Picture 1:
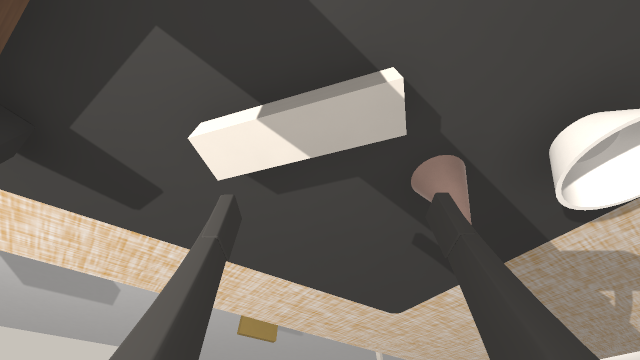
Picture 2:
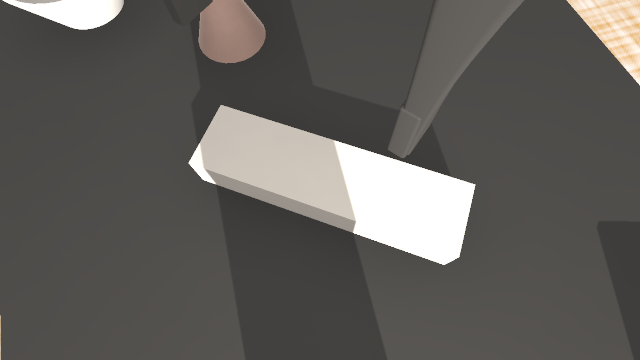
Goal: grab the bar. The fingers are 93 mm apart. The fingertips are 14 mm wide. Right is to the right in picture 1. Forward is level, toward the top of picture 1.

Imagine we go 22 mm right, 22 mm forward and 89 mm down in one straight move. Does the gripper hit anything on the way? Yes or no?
Yes
